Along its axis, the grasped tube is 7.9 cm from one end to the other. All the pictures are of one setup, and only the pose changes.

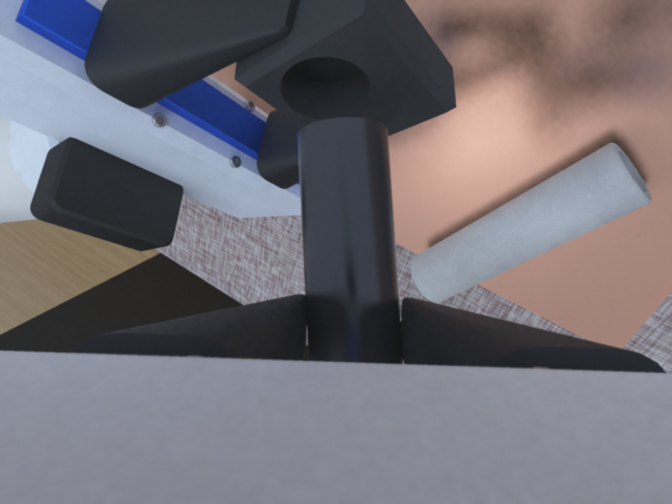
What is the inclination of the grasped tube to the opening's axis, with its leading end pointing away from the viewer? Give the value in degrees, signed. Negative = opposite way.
-15.6
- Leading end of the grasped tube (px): [342, 134]
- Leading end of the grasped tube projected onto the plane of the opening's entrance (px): [342, 96]

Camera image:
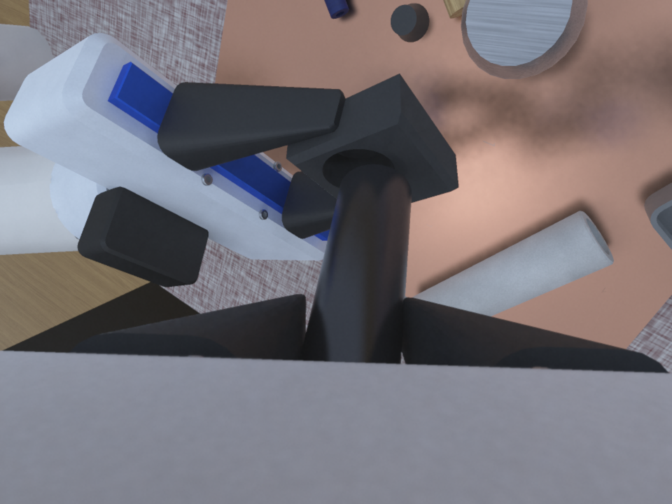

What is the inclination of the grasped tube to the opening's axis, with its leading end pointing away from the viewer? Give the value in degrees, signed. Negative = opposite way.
17.4
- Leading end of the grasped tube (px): [375, 193]
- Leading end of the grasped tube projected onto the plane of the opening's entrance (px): [375, 172]

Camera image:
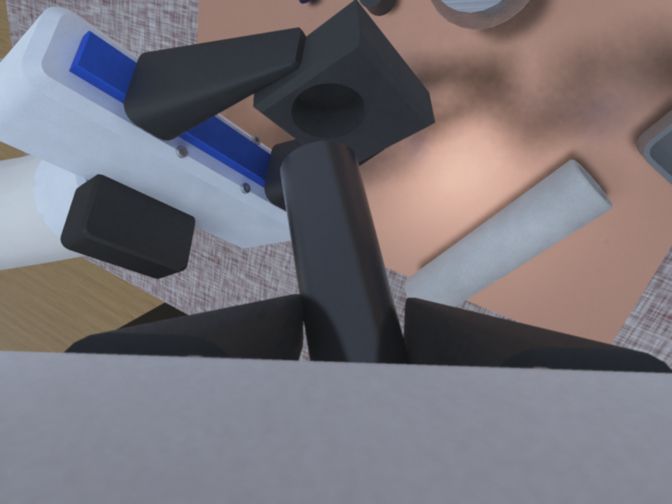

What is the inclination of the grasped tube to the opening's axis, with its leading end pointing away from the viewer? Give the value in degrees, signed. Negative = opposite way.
0.0
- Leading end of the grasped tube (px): [319, 167]
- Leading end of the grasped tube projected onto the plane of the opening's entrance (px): [316, 113]

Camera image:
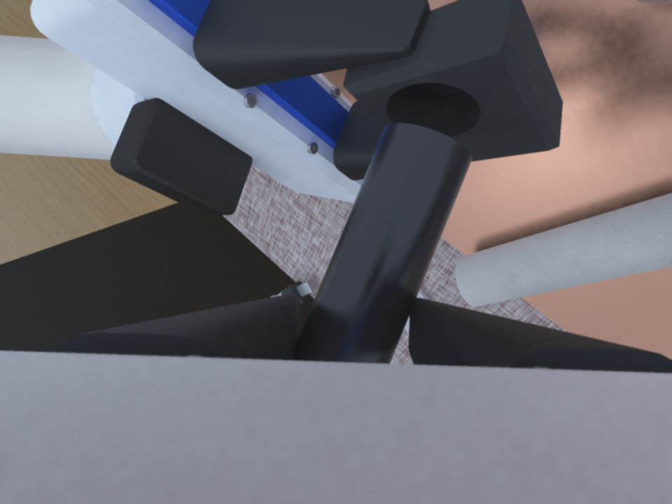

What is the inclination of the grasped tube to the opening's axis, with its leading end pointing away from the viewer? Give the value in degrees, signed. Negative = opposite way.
-10.9
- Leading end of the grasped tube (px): [427, 145]
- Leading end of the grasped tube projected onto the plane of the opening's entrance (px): [432, 112]

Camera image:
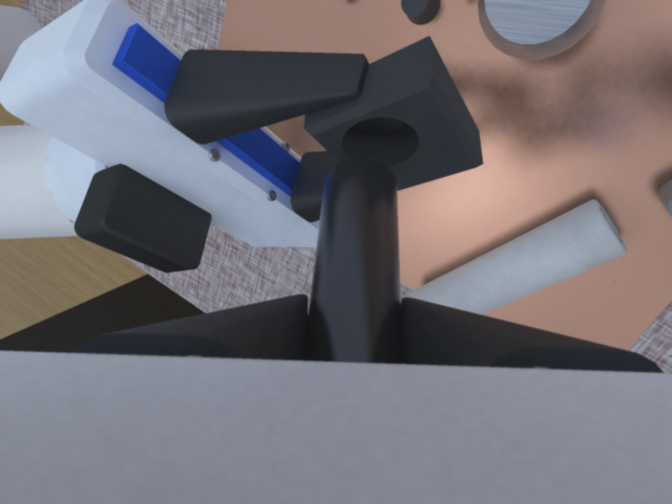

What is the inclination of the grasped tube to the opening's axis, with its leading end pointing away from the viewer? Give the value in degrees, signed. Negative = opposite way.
14.5
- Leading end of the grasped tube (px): [360, 187]
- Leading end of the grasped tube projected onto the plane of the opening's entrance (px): [360, 160]

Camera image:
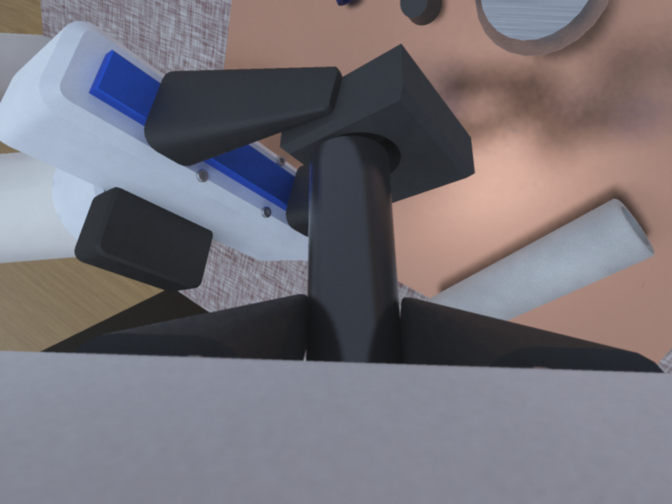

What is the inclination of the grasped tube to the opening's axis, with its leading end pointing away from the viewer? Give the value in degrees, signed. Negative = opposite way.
-0.2
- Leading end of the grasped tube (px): [349, 161]
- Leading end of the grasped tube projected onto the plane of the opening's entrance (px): [349, 158]

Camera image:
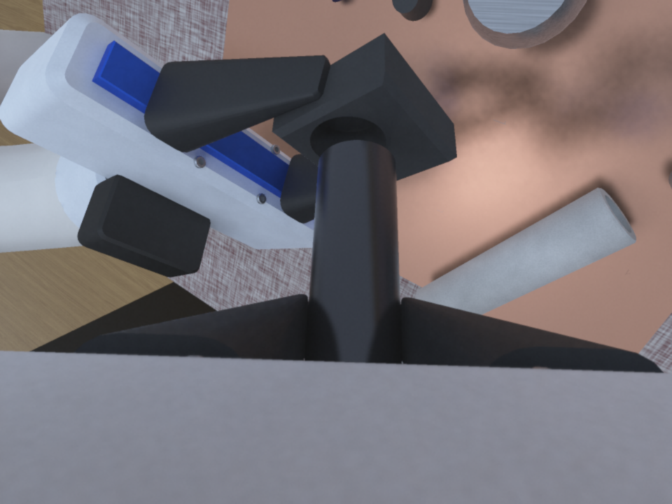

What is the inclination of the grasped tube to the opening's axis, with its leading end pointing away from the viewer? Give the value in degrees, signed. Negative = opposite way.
3.0
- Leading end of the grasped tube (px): [356, 166]
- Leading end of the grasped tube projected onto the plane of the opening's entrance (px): [357, 138]

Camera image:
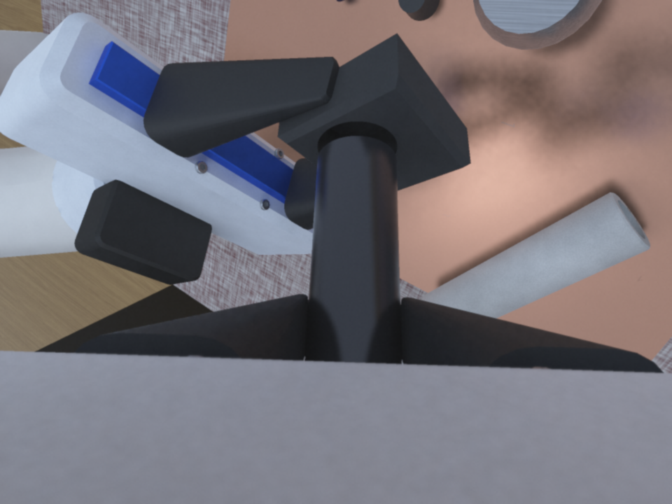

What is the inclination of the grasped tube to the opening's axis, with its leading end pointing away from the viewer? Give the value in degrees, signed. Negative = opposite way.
0.0
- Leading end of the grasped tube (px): [356, 161]
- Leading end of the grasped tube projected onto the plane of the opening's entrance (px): [357, 148]
